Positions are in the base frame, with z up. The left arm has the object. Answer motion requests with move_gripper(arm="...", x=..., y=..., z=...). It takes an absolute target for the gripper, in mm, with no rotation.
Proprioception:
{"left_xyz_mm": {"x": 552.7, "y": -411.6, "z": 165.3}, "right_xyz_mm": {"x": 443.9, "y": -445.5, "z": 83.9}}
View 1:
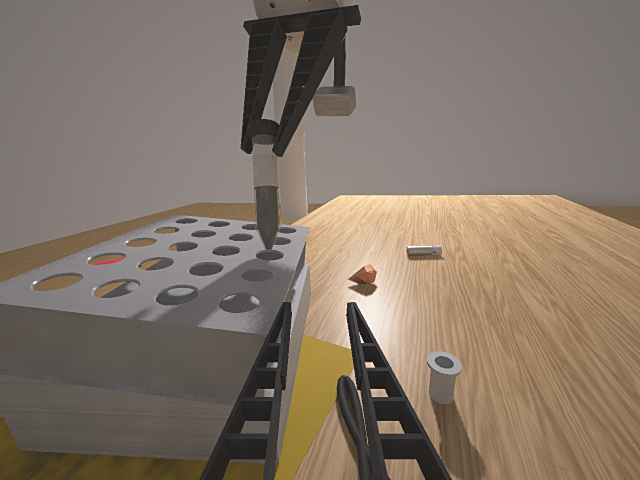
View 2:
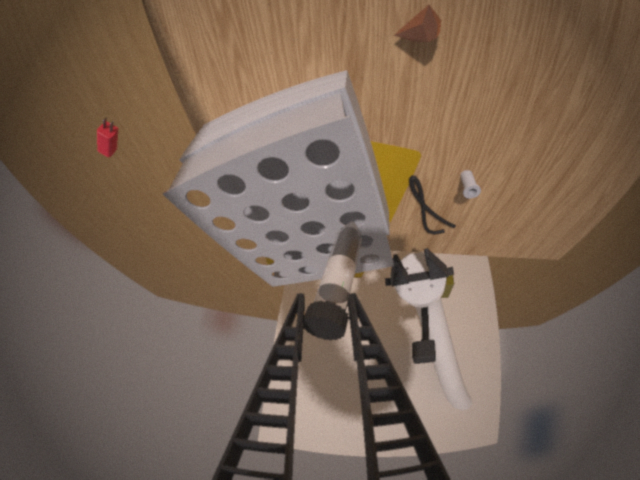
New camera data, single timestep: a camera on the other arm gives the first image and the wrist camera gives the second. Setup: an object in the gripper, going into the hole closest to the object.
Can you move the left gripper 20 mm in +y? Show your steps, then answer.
Now at {"x": 552.7, "y": -411.6, "z": 165.3}
Move by {"x": 0.0, "y": 20.0, "z": 0.0}
x: 552.7 + 0.0 = 552.7
y: -411.6 + 20.0 = -391.6
z: 165.3 + 0.0 = 165.3
Final answer: move_gripper(arm="left", x=552.7, y=-391.6, z=165.3)
